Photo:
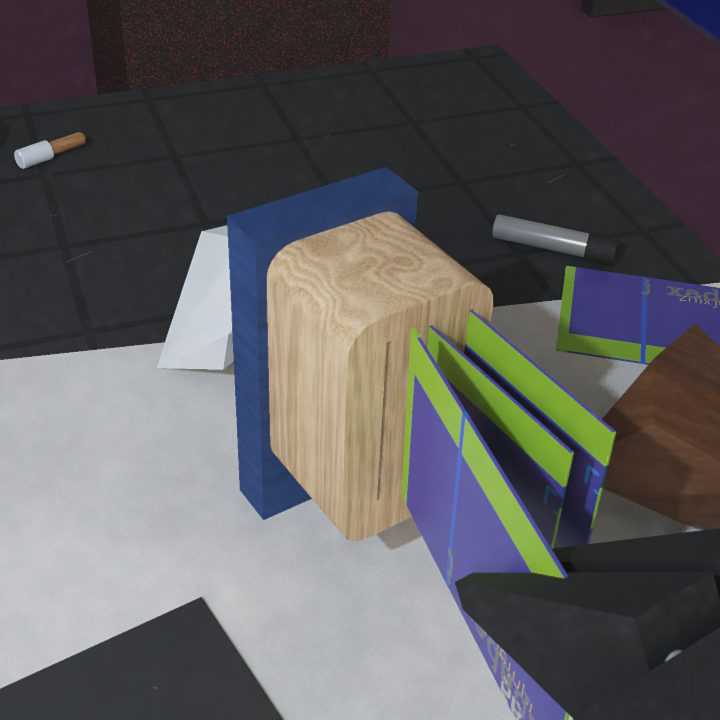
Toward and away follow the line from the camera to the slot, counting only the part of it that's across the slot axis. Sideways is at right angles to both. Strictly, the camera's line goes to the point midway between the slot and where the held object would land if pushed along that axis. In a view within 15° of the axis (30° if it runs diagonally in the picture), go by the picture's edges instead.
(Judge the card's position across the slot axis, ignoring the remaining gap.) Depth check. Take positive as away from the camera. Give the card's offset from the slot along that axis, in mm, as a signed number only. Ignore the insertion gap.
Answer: -9

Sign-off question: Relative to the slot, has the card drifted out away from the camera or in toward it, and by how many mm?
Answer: In toward the camera, 9 mm

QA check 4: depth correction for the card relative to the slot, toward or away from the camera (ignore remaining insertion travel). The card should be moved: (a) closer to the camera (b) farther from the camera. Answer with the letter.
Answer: b

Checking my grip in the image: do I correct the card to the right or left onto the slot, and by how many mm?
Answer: Left, 6 mm

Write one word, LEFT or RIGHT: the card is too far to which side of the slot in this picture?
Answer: RIGHT

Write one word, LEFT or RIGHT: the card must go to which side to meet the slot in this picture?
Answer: LEFT

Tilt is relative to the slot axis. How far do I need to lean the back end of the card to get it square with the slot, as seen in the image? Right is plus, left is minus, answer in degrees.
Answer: 12°

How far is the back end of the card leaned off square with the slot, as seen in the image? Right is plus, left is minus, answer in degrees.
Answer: -12°

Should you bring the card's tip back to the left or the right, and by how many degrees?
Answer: The left, 12°

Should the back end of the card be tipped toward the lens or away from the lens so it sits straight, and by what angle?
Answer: Away from the lens, 9°

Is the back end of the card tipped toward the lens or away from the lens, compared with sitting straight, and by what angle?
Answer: Toward the lens, 9°

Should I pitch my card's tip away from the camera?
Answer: No.
